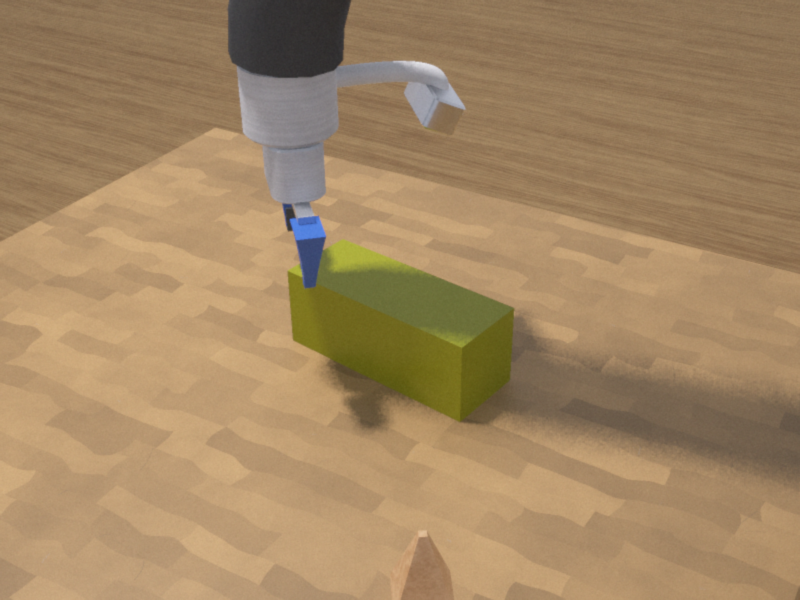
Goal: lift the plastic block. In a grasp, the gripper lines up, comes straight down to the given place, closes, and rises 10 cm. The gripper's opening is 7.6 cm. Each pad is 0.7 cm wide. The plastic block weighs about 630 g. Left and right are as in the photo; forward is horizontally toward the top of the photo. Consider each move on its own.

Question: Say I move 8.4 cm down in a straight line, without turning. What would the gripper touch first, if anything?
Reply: The plastic block

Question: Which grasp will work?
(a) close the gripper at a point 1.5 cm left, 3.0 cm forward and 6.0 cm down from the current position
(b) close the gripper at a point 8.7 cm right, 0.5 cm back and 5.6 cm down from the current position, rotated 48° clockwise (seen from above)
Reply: (b)

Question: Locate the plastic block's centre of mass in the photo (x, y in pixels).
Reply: [397, 325]
